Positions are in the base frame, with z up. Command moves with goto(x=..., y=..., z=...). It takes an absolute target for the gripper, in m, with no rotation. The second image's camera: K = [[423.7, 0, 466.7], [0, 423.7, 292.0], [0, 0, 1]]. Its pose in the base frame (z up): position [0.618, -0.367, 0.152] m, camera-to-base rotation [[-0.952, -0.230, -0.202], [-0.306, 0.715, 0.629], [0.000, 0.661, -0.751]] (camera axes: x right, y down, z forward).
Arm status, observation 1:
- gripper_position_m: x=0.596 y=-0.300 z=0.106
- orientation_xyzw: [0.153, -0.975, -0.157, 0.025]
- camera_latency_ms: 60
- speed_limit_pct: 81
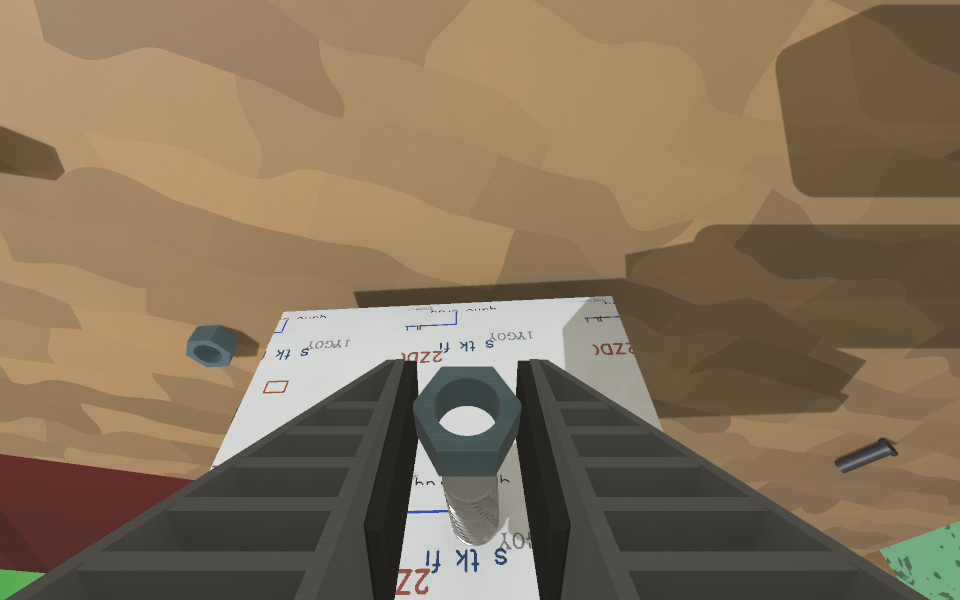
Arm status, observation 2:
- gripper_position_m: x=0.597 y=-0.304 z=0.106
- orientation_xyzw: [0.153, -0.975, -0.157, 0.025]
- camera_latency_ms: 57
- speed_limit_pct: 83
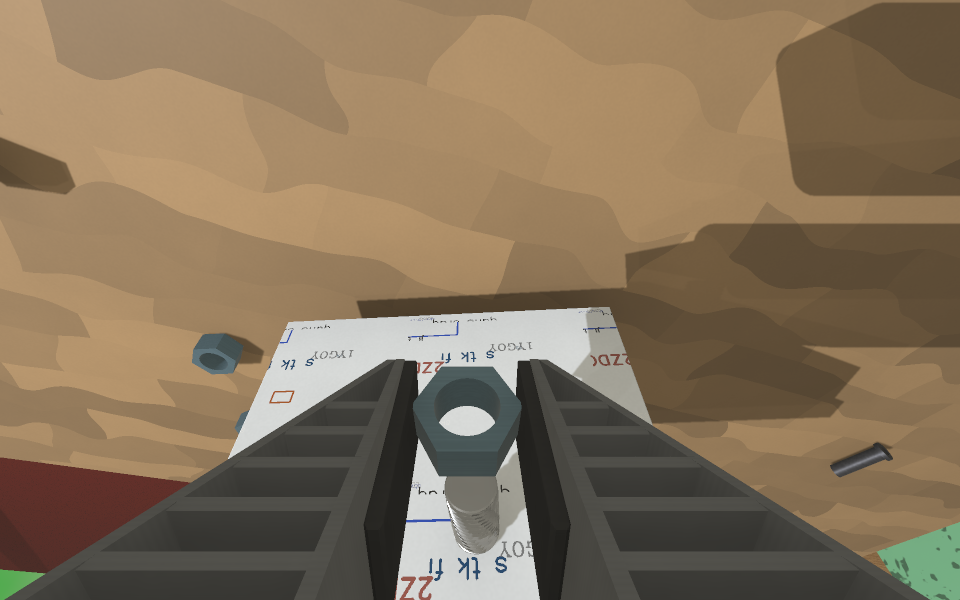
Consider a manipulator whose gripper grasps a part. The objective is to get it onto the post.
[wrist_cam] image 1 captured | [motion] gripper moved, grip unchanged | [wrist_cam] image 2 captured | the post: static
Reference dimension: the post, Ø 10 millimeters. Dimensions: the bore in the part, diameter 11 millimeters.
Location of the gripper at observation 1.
x=0.596 y=-0.300 z=0.106

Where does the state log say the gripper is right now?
x=0.597 y=-0.304 z=0.106
